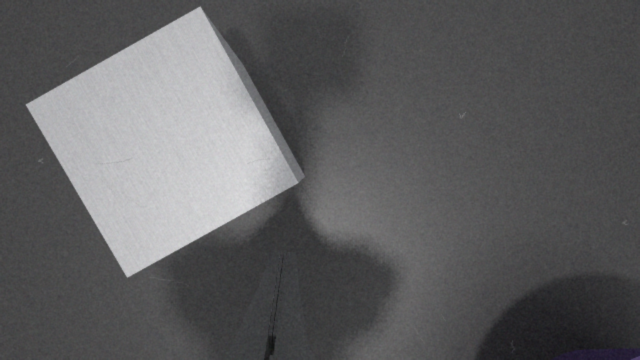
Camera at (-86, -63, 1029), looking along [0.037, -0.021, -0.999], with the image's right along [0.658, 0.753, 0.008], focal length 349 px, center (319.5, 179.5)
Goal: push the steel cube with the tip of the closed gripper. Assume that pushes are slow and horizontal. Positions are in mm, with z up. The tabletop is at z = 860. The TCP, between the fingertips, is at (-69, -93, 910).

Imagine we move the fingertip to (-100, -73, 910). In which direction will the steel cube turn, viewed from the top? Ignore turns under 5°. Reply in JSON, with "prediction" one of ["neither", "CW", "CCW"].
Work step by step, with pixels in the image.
The push goes from (284, 259) to (266, 153).
In the image, it goes mostly up.
The center of mass is at (197, 148). Projected to the push's height, it's at (177, 146).
The push's line passes right of the center of mass.
Pushing up, right of the center of mass, turns it counterclockwise.
Answer: {"prediction": "CCW"}
